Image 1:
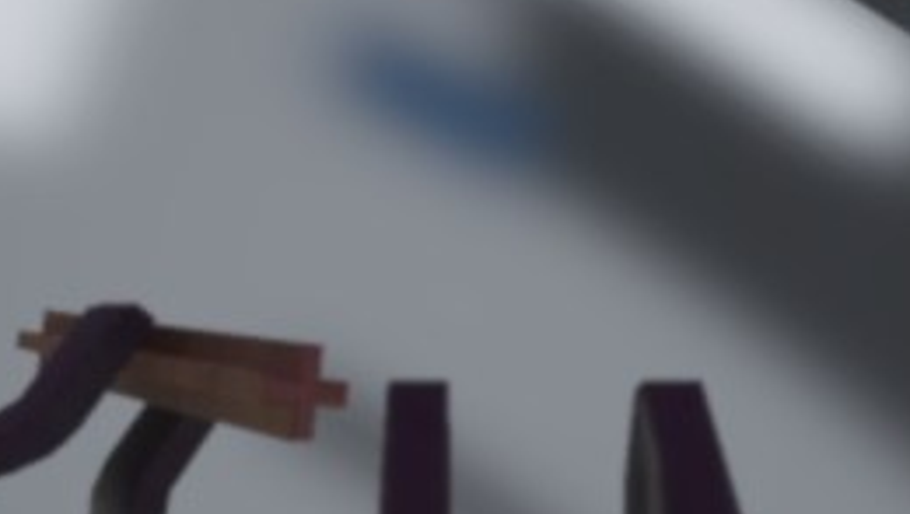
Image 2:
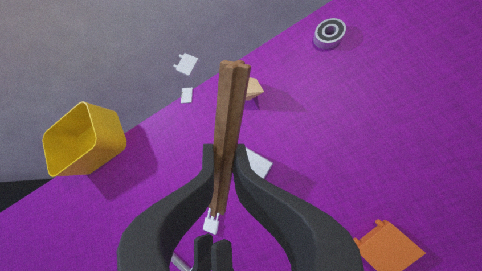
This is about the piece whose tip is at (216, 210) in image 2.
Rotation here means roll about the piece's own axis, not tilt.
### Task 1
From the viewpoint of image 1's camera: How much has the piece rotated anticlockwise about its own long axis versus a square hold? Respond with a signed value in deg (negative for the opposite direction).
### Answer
31
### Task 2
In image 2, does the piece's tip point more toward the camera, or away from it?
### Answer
Away
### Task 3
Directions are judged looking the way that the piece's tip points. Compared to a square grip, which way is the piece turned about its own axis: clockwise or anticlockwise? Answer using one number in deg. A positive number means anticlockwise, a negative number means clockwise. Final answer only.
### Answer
-31
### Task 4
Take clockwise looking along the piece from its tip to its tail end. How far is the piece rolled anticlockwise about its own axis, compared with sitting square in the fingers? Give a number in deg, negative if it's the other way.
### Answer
31
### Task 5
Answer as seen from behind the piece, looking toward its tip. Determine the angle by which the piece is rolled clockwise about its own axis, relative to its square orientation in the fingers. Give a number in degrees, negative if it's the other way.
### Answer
31
